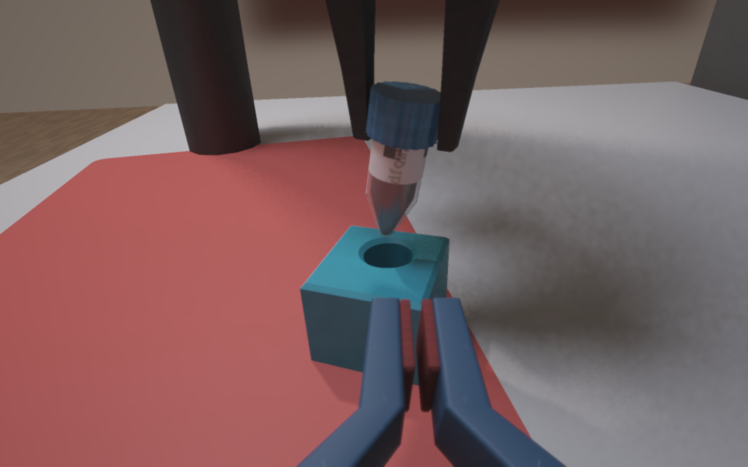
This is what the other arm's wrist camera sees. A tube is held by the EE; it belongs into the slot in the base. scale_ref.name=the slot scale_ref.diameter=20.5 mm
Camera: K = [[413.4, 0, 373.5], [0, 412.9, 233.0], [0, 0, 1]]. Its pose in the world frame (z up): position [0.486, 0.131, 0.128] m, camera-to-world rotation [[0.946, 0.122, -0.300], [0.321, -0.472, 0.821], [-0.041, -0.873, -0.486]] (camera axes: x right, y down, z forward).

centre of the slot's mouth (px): (388, 251)
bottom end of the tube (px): (385, 234)
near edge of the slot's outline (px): (388, 265)
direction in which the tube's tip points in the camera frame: [-0.12, 0.82, 0.55]
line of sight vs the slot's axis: 58 deg
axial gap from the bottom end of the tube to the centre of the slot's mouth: 9.2 mm

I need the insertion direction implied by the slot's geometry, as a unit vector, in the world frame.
[0.00, 0.00, -1.00]

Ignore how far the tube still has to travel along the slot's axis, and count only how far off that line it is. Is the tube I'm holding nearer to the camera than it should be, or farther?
It's nearer than it should be.

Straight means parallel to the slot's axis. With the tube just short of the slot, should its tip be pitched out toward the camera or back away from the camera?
Out toward the camera

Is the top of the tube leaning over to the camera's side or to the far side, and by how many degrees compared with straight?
To the camera's side, 5 degrees.

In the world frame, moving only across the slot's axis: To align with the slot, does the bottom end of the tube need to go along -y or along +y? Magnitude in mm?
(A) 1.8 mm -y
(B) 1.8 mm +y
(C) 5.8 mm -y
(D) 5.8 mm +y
B

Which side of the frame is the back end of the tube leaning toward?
Right
